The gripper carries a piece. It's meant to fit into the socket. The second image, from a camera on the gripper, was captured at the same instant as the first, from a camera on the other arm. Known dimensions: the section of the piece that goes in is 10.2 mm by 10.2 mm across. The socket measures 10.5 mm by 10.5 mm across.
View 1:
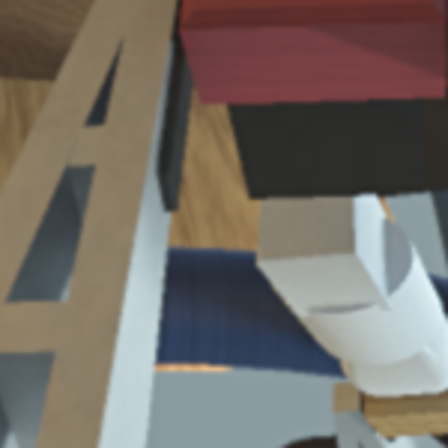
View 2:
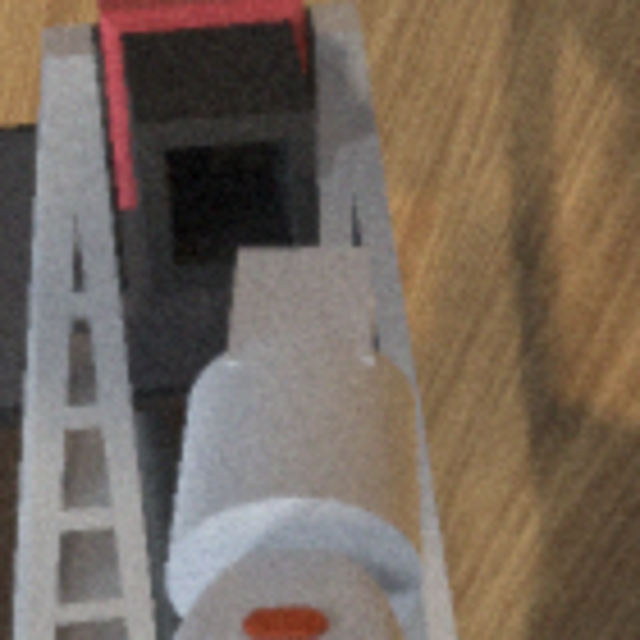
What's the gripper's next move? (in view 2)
Swing the piece's back end 7 degrees right and 7 degrees away from the camera, pivoting on its leading end. Shift the piece 4.1 mm left. Then guide it straight in.
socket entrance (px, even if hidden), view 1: [336, 118]
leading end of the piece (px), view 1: [306, 209]
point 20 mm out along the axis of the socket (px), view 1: [347, 212]
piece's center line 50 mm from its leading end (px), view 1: [386, 332]
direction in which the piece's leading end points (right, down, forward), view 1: [-0.15, -0.48, -0.86]
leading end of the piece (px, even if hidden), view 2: [307, 309]
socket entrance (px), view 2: [231, 204]
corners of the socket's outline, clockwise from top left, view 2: [164, 150], [289, 139], [294, 257], [175, 268]
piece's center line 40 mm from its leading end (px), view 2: [295, 558]
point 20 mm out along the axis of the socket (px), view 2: [257, 320]
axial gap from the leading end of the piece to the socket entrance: 19.5 mm
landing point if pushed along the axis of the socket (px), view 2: [278, 197]
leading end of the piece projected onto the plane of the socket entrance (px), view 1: [291, 117]
